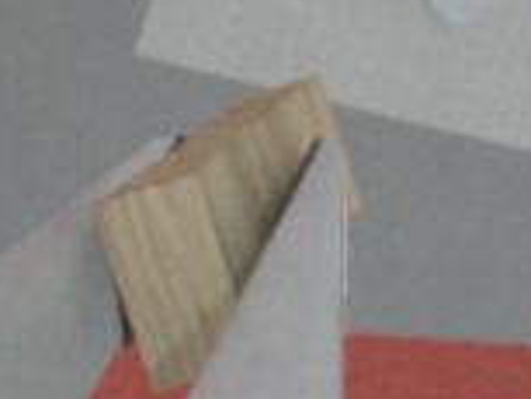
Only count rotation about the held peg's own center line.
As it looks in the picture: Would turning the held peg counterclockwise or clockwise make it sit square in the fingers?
Clockwise
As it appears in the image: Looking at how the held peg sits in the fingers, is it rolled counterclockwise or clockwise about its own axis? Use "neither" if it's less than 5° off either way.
Counterclockwise
